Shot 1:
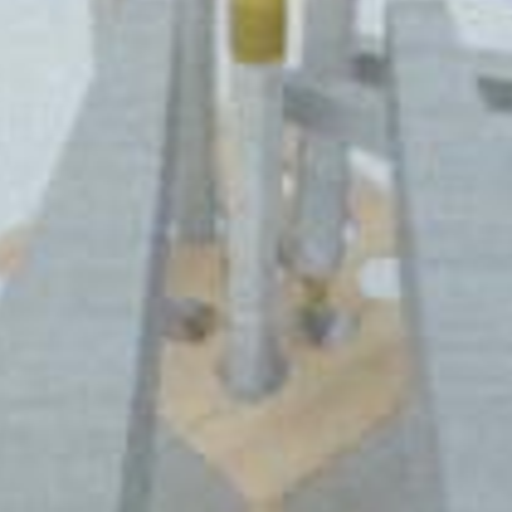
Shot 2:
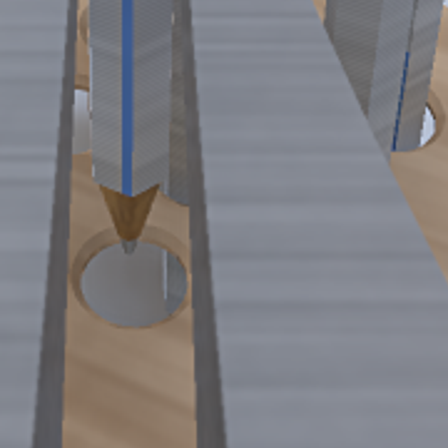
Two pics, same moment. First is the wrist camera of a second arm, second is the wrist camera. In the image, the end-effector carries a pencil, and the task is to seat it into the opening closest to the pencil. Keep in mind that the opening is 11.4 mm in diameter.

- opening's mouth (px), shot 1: x=321, y=321
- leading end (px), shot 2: x=129, y=252
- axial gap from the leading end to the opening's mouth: 2.3 mm
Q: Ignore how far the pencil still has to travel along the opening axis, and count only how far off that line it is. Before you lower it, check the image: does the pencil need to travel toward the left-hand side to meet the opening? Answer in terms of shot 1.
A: No
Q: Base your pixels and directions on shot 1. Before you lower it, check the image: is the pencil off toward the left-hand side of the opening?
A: Yes
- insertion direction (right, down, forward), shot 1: [-0.02, 0.76, 0.65]
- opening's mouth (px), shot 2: x=134, y=274
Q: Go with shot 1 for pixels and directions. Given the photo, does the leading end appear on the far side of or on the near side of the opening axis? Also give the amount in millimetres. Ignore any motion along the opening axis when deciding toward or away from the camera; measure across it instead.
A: near side, 0.2 mm
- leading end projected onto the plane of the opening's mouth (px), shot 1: x=315, y=321
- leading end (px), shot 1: x=315, y=313
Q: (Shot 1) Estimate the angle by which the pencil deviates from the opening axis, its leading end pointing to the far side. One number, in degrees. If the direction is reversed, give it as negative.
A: 0
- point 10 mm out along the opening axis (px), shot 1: x=323, y=283
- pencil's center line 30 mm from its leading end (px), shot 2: x=129, y=41
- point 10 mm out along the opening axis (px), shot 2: x=134, y=211
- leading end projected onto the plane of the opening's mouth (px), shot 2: x=129, y=266
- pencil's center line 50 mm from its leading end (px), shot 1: x=325, y=105
